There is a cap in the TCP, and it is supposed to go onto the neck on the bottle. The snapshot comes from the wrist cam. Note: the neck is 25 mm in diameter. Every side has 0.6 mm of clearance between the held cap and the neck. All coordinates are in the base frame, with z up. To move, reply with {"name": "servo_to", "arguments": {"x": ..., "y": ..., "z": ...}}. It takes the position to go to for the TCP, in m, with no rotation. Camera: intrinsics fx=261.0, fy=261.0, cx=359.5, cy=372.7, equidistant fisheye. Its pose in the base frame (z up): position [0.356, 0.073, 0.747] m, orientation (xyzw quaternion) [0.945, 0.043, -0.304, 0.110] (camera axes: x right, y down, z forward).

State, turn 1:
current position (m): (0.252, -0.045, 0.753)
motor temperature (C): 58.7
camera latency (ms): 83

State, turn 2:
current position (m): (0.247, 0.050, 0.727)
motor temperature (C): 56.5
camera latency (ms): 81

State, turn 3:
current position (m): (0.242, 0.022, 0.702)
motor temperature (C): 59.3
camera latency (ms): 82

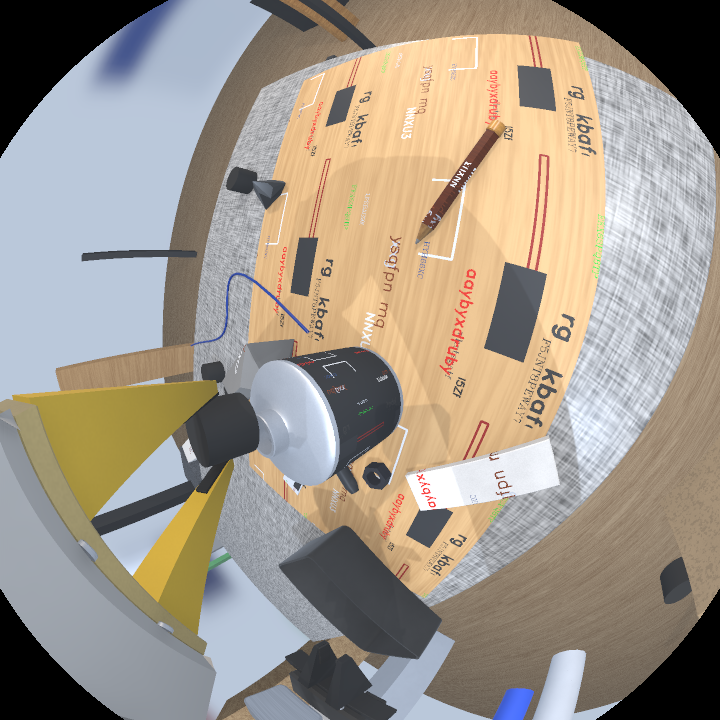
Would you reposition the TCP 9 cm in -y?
{"name": "servo_to", "arguments": {"x": 0.242, "y": -0.068, "z": 0.702}}
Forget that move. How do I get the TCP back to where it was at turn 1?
{"name": "servo_to", "arguments": {"x": 0.252, "y": -0.045, "z": 0.753}}
